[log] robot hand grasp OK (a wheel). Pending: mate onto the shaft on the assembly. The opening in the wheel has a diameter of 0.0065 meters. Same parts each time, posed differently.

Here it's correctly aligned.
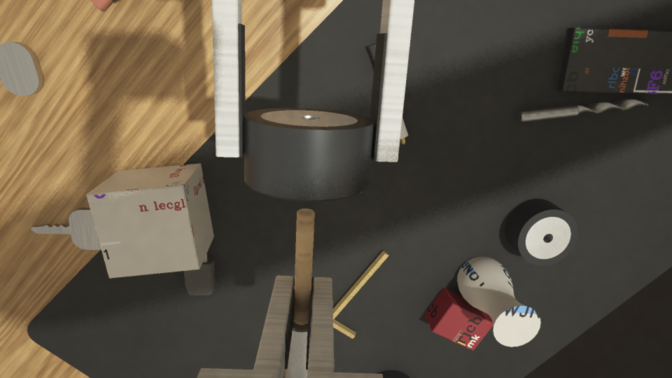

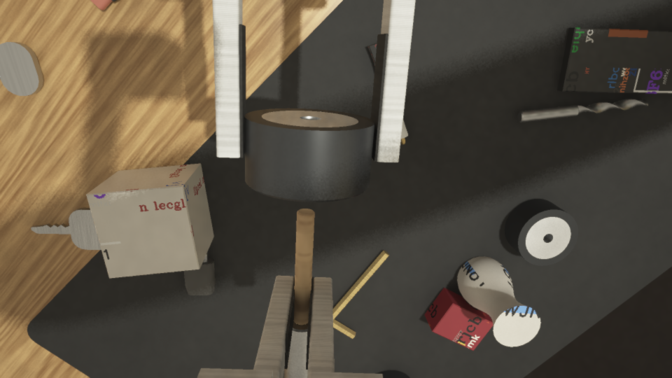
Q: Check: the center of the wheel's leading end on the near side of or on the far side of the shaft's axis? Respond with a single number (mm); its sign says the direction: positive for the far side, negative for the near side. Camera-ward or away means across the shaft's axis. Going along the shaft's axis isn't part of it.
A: -0.1
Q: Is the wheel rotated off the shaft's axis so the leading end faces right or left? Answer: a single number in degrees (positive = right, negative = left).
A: 0
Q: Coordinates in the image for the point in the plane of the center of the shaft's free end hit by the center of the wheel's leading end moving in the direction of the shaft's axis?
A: [306, 211]

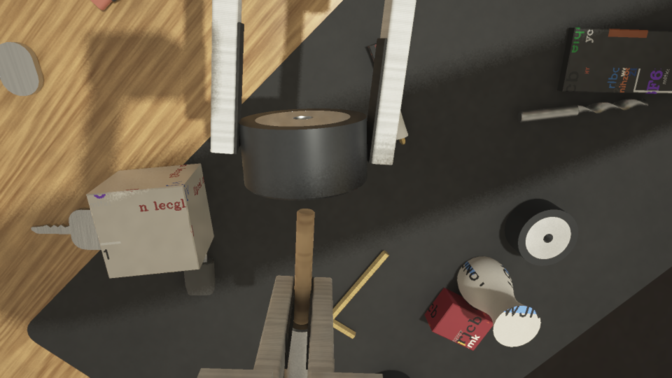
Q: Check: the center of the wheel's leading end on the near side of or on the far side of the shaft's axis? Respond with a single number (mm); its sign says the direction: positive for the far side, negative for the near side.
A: 1.9
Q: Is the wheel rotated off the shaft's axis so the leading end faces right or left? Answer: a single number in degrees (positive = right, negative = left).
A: 5
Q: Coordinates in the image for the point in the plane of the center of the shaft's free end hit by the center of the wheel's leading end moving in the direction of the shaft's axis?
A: [305, 209]

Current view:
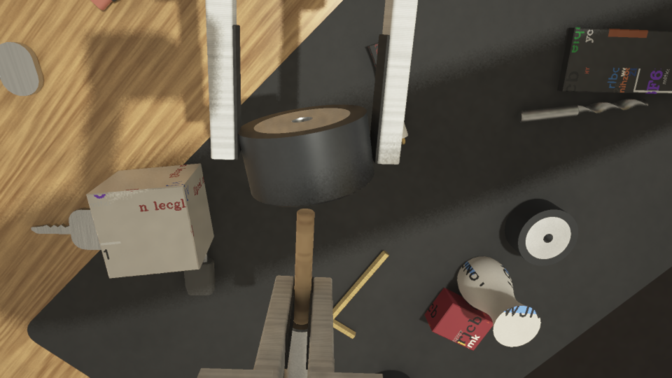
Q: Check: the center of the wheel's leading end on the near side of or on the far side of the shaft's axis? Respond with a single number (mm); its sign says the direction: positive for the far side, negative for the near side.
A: -0.6
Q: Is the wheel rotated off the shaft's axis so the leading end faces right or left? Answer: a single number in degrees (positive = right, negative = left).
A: 12
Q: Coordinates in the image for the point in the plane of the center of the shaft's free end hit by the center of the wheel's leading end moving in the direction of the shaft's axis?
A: [311, 212]

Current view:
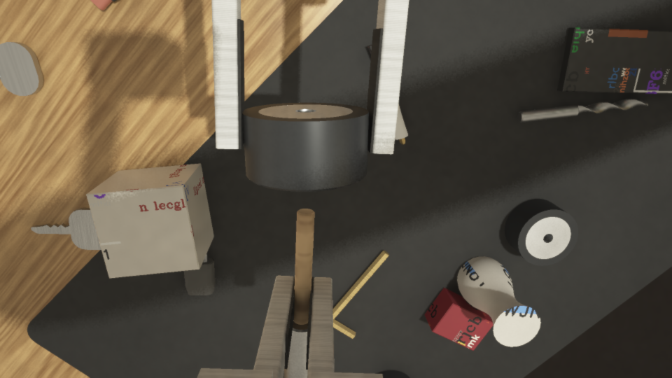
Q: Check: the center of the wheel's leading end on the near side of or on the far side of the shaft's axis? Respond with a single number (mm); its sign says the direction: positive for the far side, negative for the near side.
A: 4.5
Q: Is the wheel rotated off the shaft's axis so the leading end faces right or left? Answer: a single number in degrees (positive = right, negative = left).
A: 3
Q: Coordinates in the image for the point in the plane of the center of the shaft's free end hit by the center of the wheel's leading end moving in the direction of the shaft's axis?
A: [305, 206]

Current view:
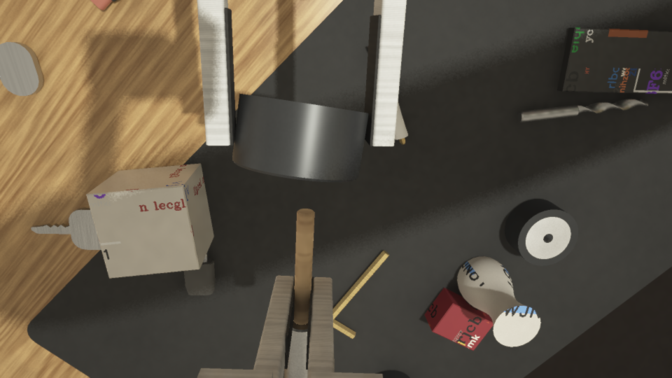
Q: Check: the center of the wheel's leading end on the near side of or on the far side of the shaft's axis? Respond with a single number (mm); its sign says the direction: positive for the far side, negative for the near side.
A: -1.6
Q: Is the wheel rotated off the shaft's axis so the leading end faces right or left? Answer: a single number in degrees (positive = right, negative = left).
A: -6
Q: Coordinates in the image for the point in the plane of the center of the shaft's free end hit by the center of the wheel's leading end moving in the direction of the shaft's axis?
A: [294, 212]

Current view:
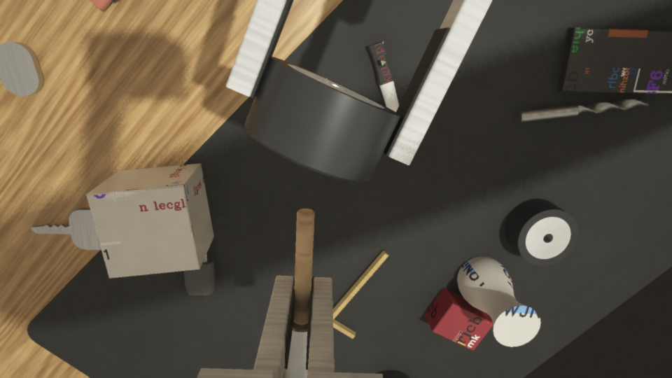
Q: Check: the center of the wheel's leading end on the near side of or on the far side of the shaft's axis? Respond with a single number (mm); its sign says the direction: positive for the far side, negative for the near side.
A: -9.4
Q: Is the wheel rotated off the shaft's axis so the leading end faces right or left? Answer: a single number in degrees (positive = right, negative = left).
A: -21
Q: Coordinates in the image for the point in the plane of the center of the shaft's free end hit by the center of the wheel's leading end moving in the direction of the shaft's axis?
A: [305, 222]

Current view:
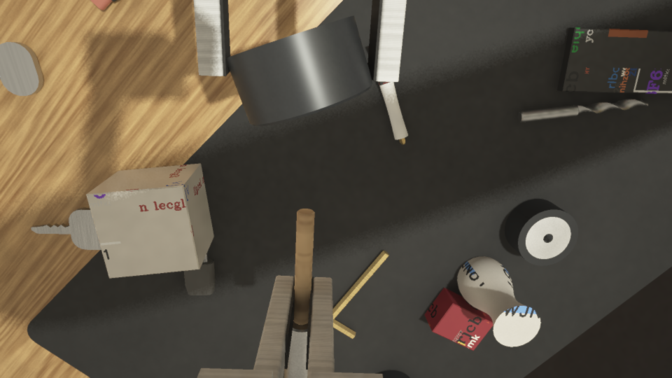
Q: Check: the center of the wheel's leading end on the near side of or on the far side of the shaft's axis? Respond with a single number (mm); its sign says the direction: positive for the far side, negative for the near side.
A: 2.2
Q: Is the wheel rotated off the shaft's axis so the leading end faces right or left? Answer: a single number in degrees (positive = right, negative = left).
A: 21
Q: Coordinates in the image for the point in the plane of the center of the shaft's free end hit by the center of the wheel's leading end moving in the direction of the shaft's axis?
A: [307, 208]
